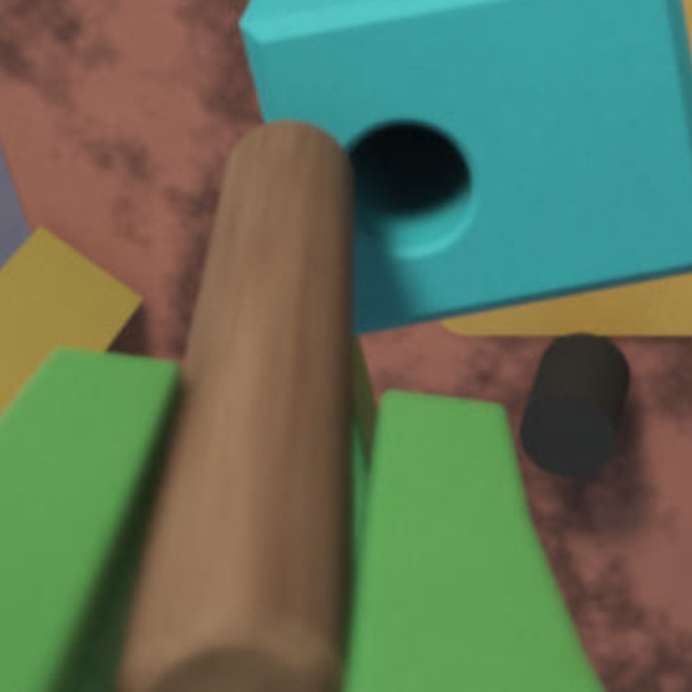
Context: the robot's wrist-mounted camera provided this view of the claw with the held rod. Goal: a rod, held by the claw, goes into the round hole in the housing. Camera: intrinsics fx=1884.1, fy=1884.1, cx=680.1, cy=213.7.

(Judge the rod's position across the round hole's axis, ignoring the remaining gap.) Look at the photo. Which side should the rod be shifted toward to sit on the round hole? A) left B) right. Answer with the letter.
B
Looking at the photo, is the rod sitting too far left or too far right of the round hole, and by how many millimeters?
Too far left, 8 mm
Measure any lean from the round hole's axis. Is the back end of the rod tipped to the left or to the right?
right
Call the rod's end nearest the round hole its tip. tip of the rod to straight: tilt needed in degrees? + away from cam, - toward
-3°
